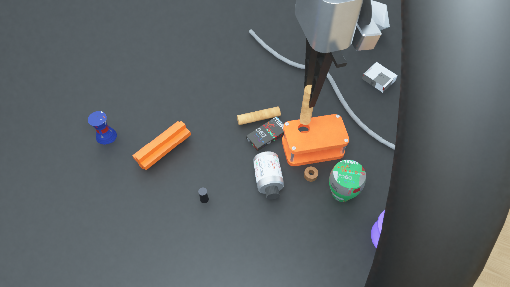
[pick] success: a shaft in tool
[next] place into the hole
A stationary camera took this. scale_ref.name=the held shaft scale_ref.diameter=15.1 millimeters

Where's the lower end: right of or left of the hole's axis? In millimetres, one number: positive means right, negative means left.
0
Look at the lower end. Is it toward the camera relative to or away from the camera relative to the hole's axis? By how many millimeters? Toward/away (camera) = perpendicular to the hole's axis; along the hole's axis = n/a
0 mm
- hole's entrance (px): (303, 128)
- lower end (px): (305, 120)
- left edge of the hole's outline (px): (298, 127)
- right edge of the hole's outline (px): (309, 129)
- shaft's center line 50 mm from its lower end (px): (309, 97)
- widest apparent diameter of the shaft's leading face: 11 px
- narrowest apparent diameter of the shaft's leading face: 9 px
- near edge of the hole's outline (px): (303, 132)
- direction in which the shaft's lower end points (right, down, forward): [-0.01, 0.54, 0.84]
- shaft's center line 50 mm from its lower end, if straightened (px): (309, 97)
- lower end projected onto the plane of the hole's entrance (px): (303, 128)
